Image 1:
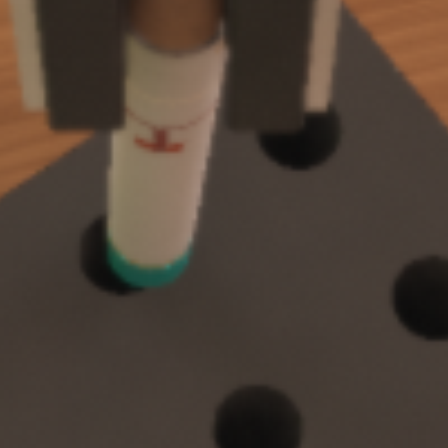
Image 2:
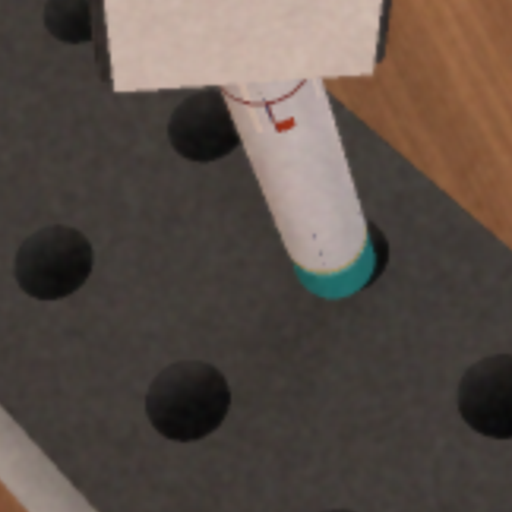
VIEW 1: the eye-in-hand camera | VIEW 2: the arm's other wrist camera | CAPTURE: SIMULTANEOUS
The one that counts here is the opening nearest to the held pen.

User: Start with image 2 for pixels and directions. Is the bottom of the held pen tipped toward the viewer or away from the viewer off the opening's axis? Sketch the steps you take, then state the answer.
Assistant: Bottom at (335, 264)
30 mm back along its center line: (299, 162)
If it were straight, that would be at (299, 156)
The difference has a component of 6.1 px toward the viewer
At about 7.72 px/mm, that's 6.1 / 7.72 = 0.8 mm
Its tail end leans asin(0.8 / 30) = 2° that way, so its bottom points away from the viewer
Answer: away
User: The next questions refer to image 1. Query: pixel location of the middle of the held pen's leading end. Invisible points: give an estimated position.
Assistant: (148, 250)
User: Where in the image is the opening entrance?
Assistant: (122, 252)
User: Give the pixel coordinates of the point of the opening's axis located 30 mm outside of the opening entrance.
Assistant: (120, 169)
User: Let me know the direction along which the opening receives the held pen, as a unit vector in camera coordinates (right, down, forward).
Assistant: [-0.03, 0.29, 0.96]
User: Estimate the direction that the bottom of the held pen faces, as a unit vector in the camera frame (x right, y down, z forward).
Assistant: [-0.05, 0.29, 0.96]
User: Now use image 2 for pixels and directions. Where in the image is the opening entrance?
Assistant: (346, 254)
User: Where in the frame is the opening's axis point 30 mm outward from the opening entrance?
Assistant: (312, 147)
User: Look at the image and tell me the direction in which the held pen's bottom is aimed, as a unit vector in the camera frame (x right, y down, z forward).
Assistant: [0.18, 0.40, 0.90]
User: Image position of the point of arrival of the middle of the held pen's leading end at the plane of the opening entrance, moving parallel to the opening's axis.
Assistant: (340, 278)
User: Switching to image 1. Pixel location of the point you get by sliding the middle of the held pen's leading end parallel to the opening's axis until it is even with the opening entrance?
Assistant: (148, 261)
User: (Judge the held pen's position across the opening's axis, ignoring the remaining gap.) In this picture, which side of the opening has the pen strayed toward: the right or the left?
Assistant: It has strayed toward the right.
